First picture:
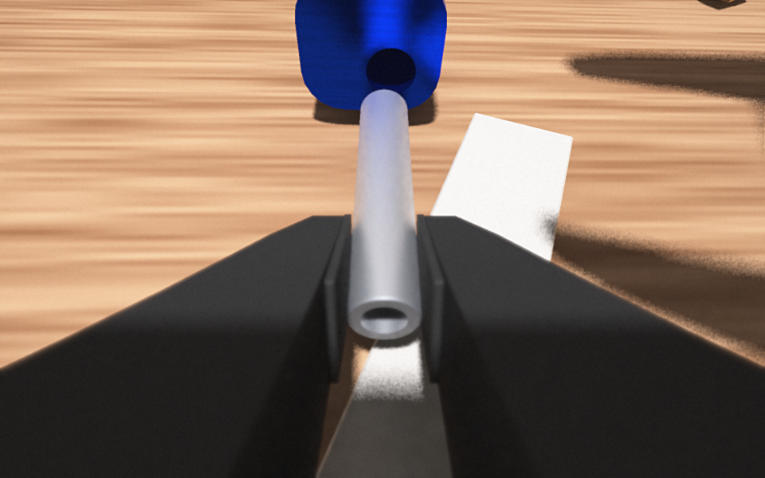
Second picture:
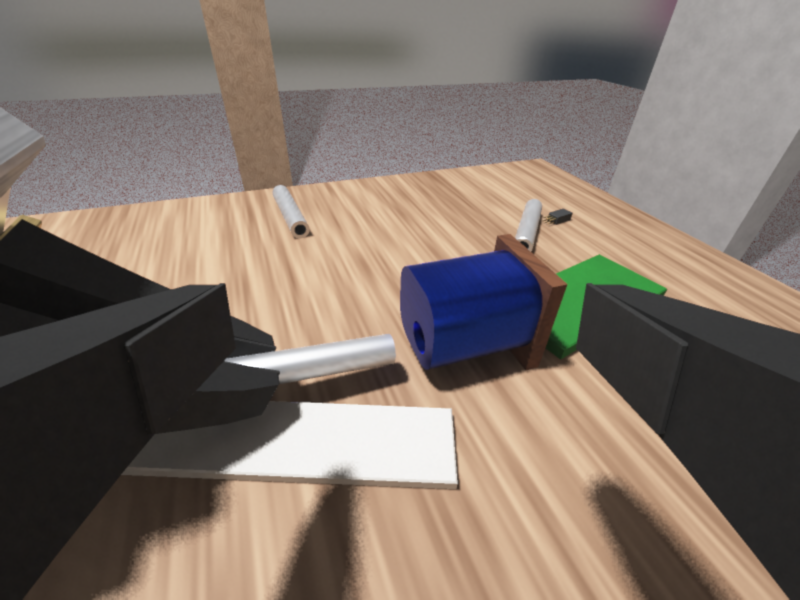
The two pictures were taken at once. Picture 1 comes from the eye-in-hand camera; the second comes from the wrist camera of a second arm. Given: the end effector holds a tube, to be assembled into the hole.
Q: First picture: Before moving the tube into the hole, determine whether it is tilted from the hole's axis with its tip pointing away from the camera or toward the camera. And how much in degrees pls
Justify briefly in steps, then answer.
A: If it were straight, the tube would be seen about 35° from end-on
It's seen about 30° from end-on
Its tail end leans 35 - 30 = 5° toward the camera, so its tip points away from the camera
Final answer: away, 5°
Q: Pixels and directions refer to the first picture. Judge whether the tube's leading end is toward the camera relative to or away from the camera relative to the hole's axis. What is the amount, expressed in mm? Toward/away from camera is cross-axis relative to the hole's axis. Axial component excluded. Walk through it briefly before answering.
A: The first picture: tip at (384, 111), hole at (390, 72)
The second picture: tip at (390, 348), hole at (419, 337)
Let g be the gap along the axis, d the offset away from the first picture's camera, and s the offset to the right in the first picture
s ≈ -1.8 mm
In the first picture it looks 9.5 mm out along the axis: 0.5 g + 0.86 d + 0.01 s = 9.5
In the second picture it looks 12.0 mm out along the axis: 0.96 g + 0.2 d - 0.21 s = 12.0
Solving: g = 11.2 mm, d = 4.6 mm
Final answer: away, 4.6 mm
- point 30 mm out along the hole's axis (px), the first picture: (391, 144)
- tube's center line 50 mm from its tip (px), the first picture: (384, 258)
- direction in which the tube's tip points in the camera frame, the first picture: [0.00, -0.73, 0.69]
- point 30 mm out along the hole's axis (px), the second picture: (344, 353)
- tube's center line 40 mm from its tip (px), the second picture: (287, 366)
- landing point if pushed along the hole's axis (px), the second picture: (417, 342)
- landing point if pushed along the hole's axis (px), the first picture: (384, 87)
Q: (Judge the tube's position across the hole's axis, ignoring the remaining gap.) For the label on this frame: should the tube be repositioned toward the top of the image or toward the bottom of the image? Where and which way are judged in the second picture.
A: Top
